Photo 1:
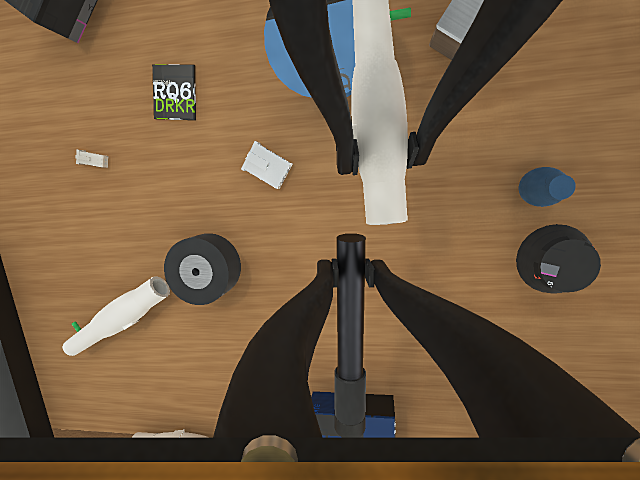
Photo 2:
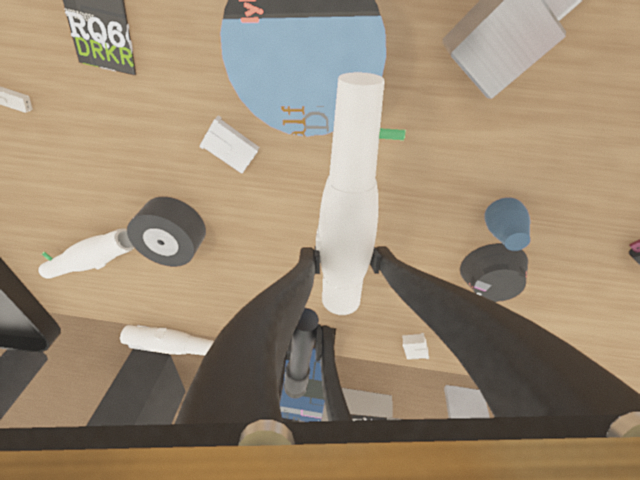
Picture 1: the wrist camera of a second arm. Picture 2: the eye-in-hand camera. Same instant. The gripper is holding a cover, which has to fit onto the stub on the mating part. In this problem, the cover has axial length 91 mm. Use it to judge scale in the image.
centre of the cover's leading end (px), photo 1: [386, 222]
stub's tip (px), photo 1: [351, 237]
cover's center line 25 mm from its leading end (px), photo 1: [382, 159]
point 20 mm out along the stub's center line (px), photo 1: [351, 185]
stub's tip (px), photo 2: [305, 319]
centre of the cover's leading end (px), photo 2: [341, 300]
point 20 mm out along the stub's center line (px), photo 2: [309, 295]
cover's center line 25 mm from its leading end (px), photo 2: [344, 258]
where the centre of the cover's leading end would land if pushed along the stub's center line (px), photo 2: [339, 304]
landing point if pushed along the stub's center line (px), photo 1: [386, 230]
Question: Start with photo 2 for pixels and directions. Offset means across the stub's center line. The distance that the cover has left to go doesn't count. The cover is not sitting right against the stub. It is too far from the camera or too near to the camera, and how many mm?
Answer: Too far from the camera, by 11 mm.
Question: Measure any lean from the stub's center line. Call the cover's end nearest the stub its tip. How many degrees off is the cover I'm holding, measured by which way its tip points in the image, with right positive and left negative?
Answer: 7°
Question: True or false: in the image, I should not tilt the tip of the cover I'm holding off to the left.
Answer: False
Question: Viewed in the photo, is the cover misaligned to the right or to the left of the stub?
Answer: Right
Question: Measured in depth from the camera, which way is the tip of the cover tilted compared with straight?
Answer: Toward the camera
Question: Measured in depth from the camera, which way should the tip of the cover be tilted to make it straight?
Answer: Away from the camera
